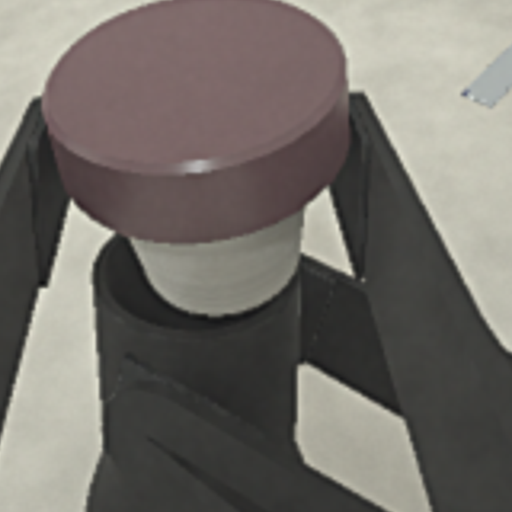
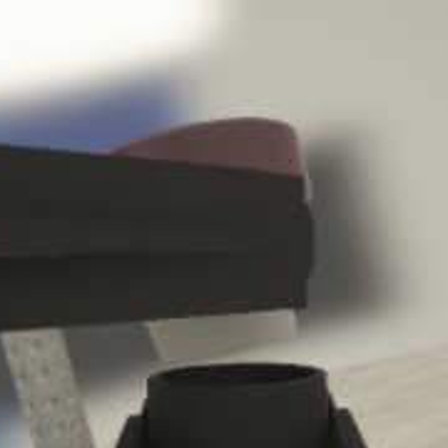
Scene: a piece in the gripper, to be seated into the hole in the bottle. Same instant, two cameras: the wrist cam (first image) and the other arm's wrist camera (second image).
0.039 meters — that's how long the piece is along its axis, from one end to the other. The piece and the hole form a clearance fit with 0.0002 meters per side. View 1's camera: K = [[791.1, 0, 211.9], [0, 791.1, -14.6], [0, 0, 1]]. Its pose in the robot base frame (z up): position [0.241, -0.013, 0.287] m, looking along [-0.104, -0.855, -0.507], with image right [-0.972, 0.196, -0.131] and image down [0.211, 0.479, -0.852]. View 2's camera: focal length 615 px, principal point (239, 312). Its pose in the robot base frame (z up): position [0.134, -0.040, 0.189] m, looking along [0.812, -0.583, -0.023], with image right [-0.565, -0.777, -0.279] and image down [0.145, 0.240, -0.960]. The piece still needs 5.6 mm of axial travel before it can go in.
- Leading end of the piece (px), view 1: (222, 249)
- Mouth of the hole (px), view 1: (196, 263)
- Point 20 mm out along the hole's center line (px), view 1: (194, 165)
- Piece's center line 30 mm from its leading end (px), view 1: (199, 109)
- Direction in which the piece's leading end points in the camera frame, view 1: [0.12, 0.87, 0.47]
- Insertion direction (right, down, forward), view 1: [0.01, 0.95, 0.31]
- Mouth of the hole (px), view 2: (237, 373)
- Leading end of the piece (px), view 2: (230, 349)
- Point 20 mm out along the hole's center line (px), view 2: (233, 276)
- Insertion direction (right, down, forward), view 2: [0.03, 1.00, 0.04]
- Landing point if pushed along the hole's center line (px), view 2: (231, 377)
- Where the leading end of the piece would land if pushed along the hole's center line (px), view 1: (222, 276)
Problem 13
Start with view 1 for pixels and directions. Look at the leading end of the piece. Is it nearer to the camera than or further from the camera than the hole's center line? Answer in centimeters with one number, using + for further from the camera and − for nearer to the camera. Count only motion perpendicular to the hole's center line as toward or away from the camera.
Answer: -0.36
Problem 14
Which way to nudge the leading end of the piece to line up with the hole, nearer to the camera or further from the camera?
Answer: Further
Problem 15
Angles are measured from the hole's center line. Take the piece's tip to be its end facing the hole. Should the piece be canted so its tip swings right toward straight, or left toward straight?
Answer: Left
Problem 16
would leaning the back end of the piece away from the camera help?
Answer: yes
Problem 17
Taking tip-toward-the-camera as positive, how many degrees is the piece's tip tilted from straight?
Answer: -10.1 degrees
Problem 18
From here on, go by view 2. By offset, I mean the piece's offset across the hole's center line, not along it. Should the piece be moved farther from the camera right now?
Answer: Yes
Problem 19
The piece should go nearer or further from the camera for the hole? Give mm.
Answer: Further, 5.7 mm.
